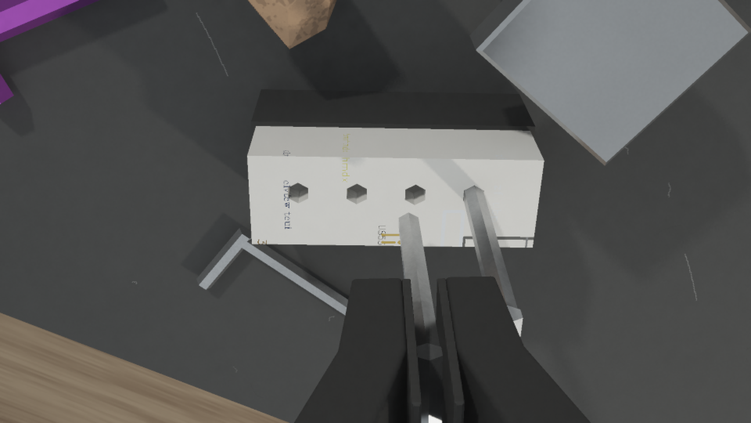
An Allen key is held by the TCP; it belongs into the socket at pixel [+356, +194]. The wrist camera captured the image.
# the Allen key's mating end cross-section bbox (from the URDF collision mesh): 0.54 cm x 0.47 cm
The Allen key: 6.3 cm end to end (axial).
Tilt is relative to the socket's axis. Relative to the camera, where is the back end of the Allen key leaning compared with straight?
Toward the camera
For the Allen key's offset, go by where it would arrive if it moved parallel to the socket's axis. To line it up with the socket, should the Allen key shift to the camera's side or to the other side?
the camera's side
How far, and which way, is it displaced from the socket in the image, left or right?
12 mm right
